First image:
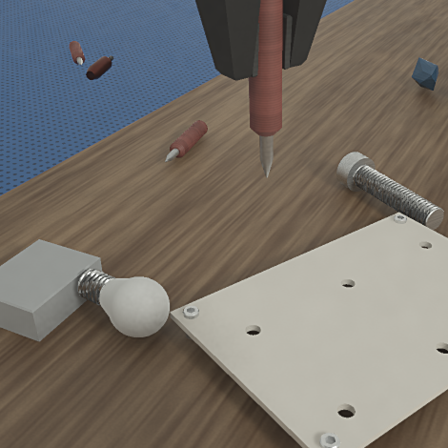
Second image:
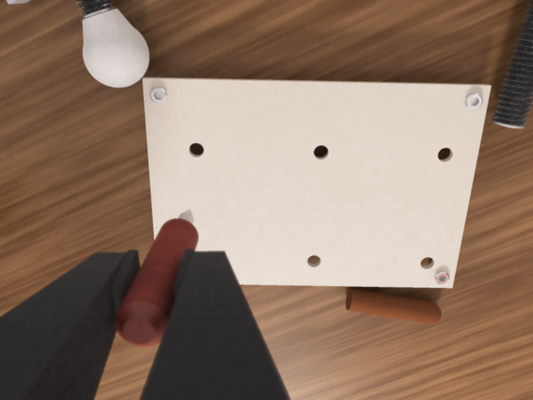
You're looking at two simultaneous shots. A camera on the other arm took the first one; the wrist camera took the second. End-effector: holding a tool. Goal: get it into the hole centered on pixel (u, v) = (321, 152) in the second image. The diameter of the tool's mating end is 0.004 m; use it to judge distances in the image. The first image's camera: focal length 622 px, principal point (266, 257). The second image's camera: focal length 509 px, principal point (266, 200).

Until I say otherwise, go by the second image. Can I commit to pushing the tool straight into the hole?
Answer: No. Shift the tool 41 mm right and 2 mm to the far side. Then slide it straight in.
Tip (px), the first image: (266, 177)
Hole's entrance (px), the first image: (348, 283)
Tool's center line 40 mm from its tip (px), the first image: (264, 41)
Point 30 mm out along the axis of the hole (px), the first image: (356, 215)
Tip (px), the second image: (189, 210)
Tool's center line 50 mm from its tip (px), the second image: (143, 320)
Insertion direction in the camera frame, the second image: [0.00, -0.39, 0.92]
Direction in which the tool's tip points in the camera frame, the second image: [0.02, -0.36, 0.93]
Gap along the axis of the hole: 57 mm
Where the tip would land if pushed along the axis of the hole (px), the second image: (210, 146)
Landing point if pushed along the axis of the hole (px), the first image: (262, 322)

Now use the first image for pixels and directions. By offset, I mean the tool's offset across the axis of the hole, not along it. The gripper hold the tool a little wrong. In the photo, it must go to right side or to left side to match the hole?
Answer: Right side

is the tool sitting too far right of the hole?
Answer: no

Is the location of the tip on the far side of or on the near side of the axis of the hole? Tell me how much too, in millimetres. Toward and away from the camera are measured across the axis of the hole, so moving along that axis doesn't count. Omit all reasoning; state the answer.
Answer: Near side, 27 mm
